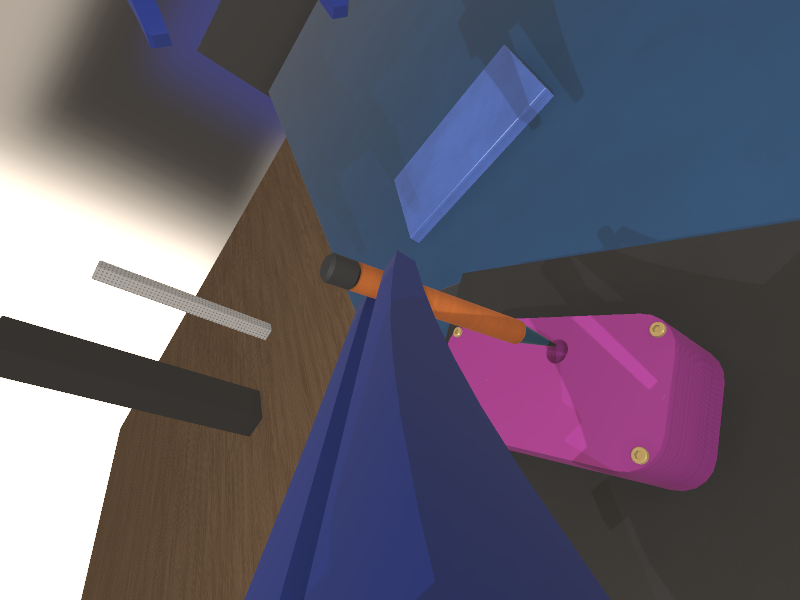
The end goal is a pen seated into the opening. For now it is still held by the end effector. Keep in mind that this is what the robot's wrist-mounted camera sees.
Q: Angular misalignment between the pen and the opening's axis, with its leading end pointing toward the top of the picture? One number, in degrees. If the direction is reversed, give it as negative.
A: +6

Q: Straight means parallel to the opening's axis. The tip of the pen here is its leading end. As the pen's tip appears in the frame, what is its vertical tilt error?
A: Tip tilted up

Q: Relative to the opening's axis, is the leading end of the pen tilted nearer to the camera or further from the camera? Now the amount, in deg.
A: 1 degree nearer

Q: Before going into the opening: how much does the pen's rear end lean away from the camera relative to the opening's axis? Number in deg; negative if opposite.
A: +1

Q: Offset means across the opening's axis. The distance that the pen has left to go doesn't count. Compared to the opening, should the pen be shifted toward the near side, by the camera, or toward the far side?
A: Toward the near side, 1 mm.

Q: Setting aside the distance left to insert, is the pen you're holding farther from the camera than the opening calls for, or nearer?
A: Farther
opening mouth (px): [556, 351]
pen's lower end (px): [555, 345]
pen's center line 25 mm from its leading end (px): [503, 327]
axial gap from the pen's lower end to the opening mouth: 1 mm
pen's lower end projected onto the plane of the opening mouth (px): [557, 346]
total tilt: 6 degrees
